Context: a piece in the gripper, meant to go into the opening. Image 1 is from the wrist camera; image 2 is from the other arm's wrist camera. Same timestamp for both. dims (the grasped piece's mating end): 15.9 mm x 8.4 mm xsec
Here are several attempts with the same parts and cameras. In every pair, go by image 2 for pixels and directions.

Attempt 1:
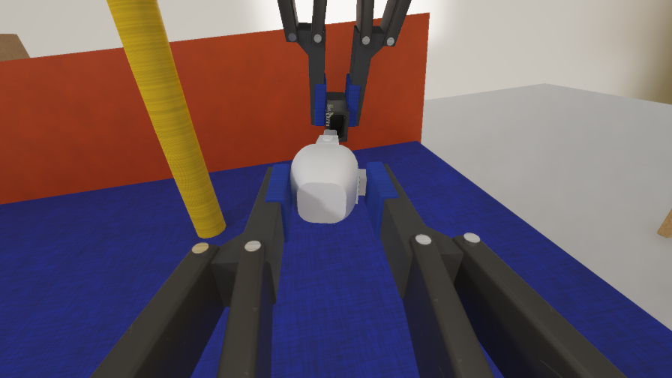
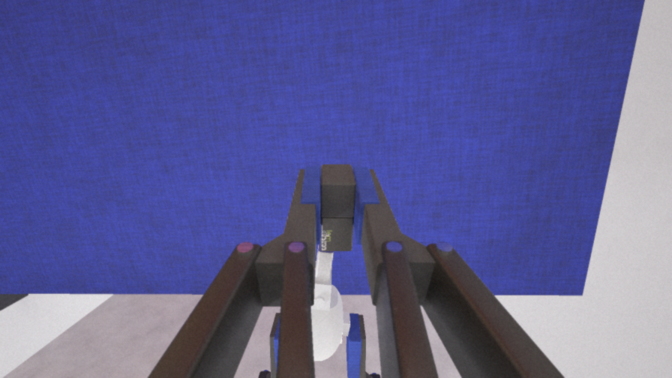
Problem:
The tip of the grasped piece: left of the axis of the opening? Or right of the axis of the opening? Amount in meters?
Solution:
Left, 0.005 m
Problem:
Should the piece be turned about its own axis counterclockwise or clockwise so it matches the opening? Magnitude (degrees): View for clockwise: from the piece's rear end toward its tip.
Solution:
Clockwise, 2.3°
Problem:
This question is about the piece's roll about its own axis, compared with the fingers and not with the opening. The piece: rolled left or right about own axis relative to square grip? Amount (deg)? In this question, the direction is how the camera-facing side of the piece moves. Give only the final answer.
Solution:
Right, 0.4°
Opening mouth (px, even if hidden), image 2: (335, 237)
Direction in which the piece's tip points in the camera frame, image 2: [0.12, -0.93, -0.35]

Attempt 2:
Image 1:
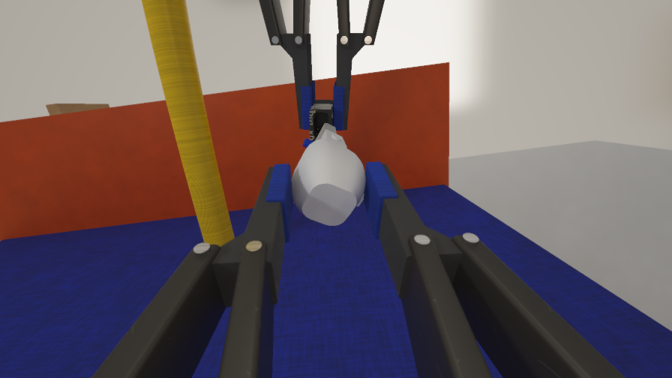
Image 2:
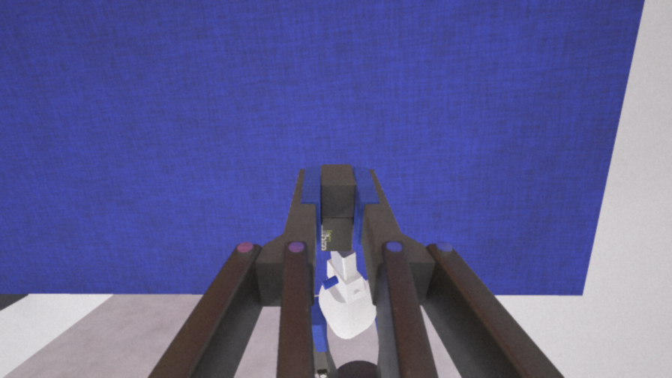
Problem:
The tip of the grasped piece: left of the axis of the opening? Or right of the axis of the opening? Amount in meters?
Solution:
Right, 0.004 m
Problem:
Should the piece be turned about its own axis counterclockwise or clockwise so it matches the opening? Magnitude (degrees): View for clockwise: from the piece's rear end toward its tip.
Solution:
Counterclockwise, 27.9°
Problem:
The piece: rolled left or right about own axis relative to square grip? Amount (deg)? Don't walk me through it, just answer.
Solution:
Right, 27.5°
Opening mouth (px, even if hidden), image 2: (335, 237)
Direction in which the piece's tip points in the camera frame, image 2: [-0.10, -0.80, -0.59]

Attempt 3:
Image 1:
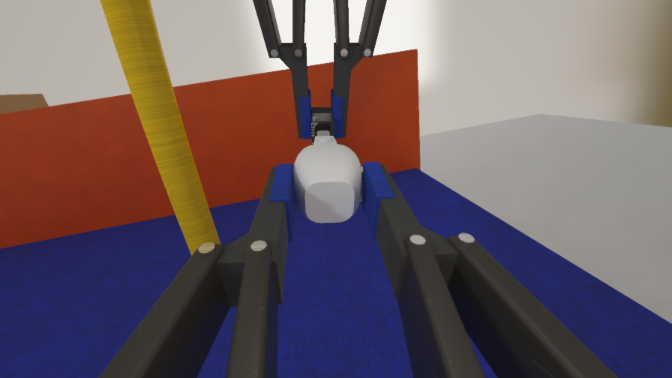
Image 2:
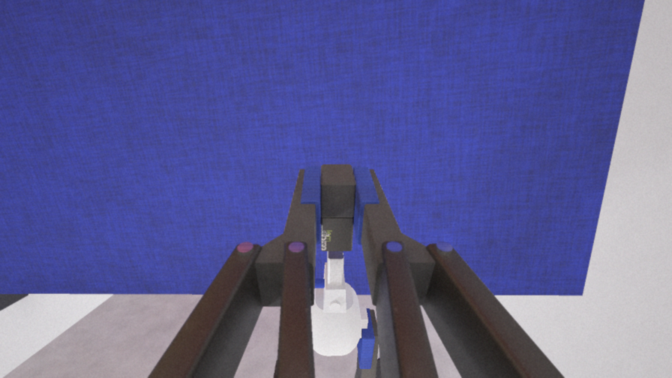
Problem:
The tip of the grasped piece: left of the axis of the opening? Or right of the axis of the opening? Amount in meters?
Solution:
0.000 m
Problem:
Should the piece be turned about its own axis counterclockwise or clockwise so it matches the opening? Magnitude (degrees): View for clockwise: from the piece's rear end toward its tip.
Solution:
0.0°
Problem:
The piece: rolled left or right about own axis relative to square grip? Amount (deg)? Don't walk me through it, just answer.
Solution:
0.0°
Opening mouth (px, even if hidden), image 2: (335, 237)
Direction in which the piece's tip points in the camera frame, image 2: [0.01, -0.88, -0.47]

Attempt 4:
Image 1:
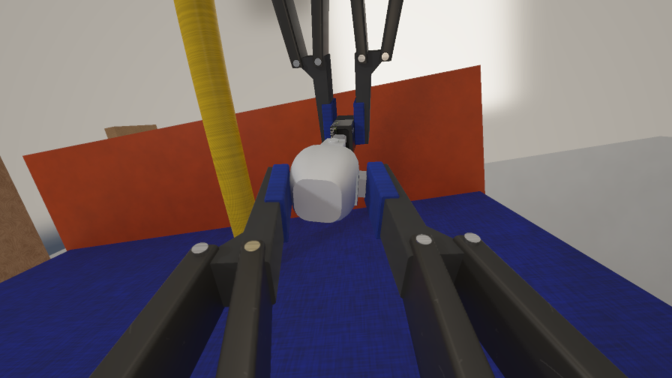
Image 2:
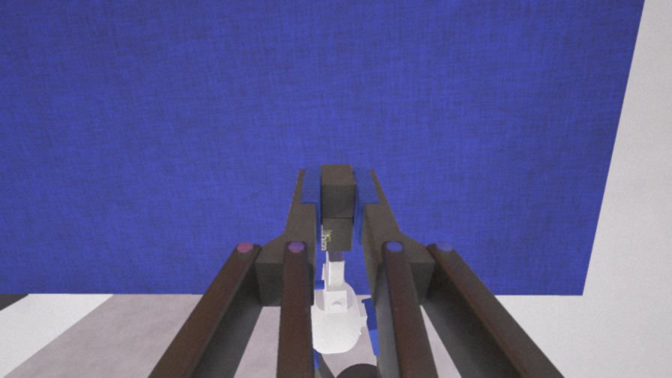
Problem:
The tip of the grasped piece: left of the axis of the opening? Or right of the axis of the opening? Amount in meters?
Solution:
0.000 m
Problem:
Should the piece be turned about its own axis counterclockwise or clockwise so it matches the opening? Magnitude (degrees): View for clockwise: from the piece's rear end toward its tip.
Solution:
Counterclockwise, 4.5°
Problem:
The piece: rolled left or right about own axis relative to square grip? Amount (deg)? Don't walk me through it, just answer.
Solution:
0.0°
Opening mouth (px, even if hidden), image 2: (335, 237)
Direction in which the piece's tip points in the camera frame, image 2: [0.01, -0.87, -0.50]
